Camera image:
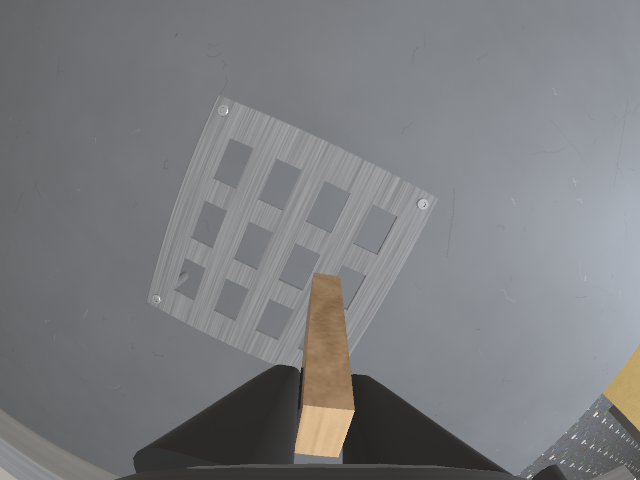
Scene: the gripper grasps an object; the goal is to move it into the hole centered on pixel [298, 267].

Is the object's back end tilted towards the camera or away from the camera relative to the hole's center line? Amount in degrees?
Away, 3 degrees
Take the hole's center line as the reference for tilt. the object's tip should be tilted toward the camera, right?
no
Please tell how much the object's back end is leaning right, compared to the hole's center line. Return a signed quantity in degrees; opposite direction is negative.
1
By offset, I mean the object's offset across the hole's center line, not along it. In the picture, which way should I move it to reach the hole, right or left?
left
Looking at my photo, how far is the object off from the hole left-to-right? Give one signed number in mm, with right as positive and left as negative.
+11 mm
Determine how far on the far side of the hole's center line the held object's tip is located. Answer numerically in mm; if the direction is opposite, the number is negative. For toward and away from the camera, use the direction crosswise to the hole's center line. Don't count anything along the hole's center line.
3
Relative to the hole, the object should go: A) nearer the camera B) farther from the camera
A
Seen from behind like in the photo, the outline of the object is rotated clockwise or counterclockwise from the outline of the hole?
counterclockwise
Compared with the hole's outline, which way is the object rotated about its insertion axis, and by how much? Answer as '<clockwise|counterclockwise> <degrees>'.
counterclockwise 16
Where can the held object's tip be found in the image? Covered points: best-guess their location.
[323, 294]
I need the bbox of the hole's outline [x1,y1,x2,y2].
[278, 242, 320, 290]
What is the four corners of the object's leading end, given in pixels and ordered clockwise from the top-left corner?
[313, 272], [340, 276], [332, 314], [307, 311]
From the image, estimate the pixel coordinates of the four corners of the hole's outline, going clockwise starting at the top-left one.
[295, 242], [320, 254], [302, 290], [278, 279]
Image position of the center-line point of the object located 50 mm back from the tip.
[322, 383]
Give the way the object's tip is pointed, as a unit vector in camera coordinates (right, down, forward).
[0.01, -0.27, 0.96]
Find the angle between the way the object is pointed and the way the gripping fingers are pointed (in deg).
5 degrees
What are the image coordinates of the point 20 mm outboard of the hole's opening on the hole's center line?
[293, 284]
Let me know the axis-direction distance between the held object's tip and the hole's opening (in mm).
17 mm
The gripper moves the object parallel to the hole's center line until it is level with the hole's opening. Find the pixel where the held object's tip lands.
[324, 278]
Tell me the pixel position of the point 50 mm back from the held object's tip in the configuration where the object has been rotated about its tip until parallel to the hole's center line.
[319, 375]
